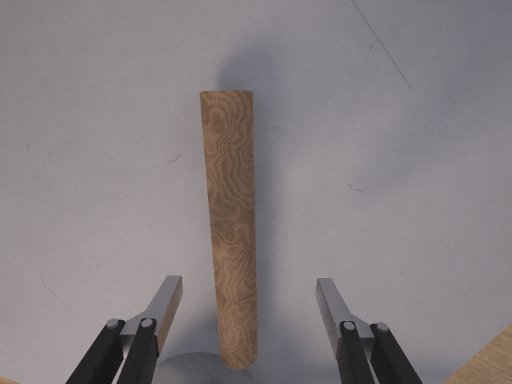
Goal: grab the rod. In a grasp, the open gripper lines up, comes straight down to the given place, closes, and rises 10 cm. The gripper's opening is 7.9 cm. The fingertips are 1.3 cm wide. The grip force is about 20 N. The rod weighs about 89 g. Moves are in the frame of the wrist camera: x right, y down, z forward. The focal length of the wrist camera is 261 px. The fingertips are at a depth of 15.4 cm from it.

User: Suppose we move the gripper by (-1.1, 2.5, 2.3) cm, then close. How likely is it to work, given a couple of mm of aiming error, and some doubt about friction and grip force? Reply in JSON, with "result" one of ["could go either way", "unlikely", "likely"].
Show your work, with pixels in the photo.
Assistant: Open fingertips: (175, 310) and (291, 312)
Their height above the table: 3.5 cm
Way in: clear.
Between the pads: nothing. They close 0.5 cm short of it.
Answer: {"result": "unlikely"}
